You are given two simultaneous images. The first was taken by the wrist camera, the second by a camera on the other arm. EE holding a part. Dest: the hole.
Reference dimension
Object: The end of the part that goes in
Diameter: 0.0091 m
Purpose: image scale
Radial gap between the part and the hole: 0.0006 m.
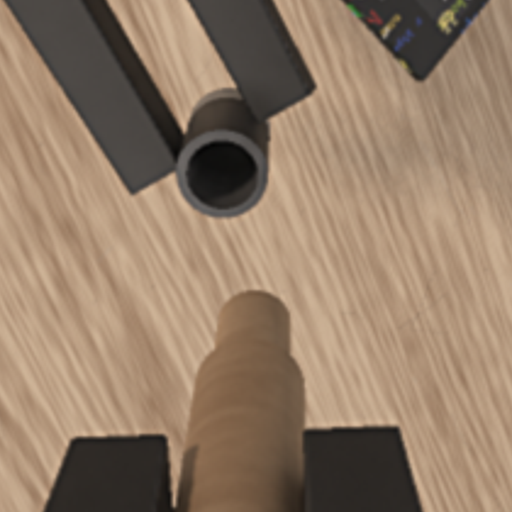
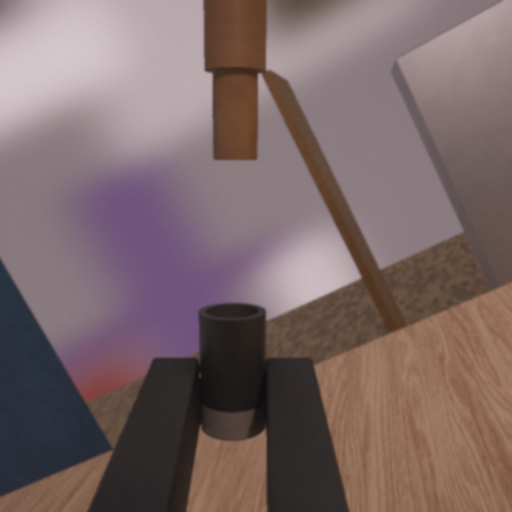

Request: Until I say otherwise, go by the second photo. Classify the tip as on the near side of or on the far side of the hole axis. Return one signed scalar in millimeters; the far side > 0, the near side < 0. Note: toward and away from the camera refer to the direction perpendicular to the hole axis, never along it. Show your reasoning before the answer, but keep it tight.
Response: The second photo: tip at (235, 160), hole at (232, 310)
The first photo: tip at (254, 322), hole at (222, 175)
Let g be the gap along the axis, d the offset away from the second photo's camera, and s the offset to the right in the second photo
s ≈ 0.9 mm
In the second photo it looks 30.3 mm out along the axis: 0.97 g + 0.26 d = 30.3
In the first photo it looks 6.6 mm across the axis (right is positive): 0.67 d - 0.74 s = 6.6
Solving: g = 28.3 mm, d = 10.8 mm
Final answer: 10.8
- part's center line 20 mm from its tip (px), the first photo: (249, 400)
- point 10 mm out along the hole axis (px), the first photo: (218, 198)
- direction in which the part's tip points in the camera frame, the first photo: [0.00, -0.37, 0.93]
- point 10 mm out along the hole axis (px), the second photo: (231, 259)
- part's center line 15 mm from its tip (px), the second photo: (235, 82)
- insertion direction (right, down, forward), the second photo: [0.00, 0.98, 0.20]
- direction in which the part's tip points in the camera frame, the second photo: [-0.01, 0.98, 0.20]
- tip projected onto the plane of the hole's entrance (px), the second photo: (236, 297)
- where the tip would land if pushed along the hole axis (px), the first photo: (259, 238)
